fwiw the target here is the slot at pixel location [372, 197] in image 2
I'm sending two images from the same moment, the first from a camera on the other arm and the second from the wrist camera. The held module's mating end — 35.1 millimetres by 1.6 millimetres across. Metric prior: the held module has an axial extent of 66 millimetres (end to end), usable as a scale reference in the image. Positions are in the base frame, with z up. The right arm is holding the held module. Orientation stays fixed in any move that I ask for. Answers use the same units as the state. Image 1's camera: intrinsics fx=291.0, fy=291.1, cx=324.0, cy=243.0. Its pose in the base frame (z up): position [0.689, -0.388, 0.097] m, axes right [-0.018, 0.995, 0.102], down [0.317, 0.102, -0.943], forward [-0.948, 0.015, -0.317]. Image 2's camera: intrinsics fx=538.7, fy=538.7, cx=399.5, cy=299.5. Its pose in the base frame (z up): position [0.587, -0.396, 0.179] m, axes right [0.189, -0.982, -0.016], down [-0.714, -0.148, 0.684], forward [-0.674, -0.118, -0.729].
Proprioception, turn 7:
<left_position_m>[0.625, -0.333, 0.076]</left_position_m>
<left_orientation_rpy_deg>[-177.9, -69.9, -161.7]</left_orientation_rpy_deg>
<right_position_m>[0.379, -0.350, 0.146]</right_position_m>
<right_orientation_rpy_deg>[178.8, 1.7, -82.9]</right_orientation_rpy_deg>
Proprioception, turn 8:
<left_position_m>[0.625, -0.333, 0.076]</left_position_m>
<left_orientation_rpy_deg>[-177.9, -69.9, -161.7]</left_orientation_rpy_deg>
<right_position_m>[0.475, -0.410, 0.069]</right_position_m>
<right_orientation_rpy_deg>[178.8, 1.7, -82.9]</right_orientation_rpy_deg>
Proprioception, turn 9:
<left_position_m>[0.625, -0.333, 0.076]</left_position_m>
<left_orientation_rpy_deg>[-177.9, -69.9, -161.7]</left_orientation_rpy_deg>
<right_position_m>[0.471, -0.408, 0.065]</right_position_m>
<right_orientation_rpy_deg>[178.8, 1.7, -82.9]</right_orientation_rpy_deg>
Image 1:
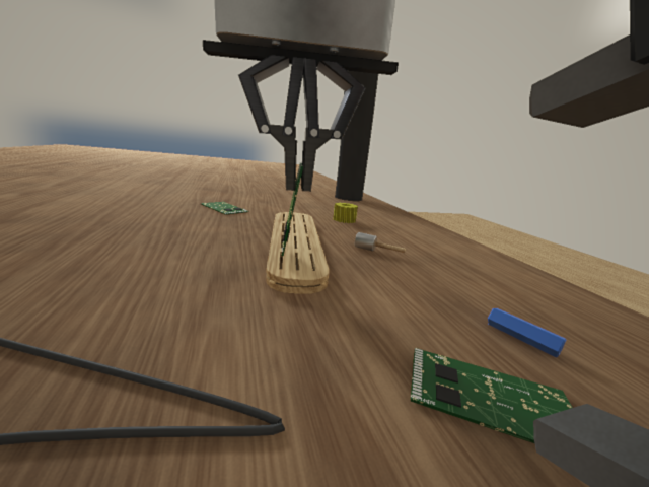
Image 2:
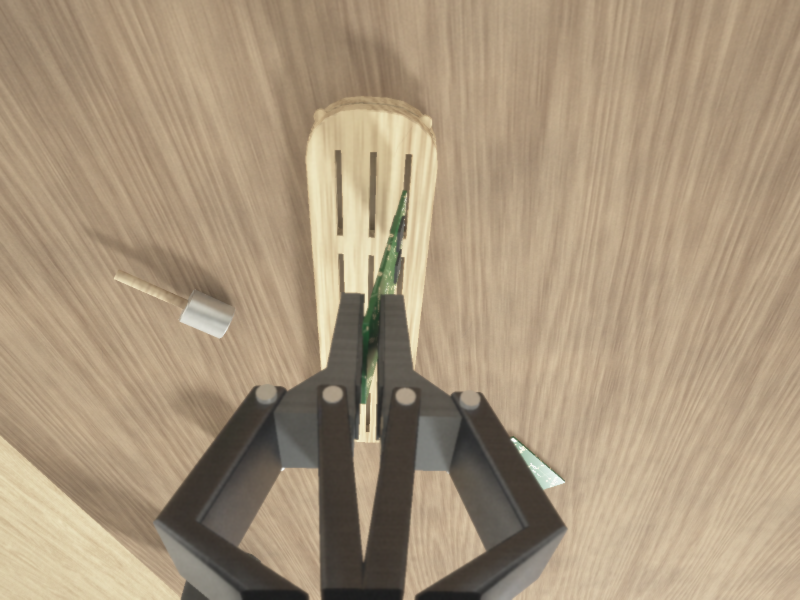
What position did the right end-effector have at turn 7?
[0.379, -0.350, 0.146]

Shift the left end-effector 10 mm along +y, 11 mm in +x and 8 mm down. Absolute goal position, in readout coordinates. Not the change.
[0.636, -0.323, 0.068]

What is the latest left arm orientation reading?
[-177.9, -69.9, -161.7]

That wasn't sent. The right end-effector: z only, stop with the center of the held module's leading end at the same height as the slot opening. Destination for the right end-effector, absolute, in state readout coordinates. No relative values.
[0.471, -0.408, 0.059]
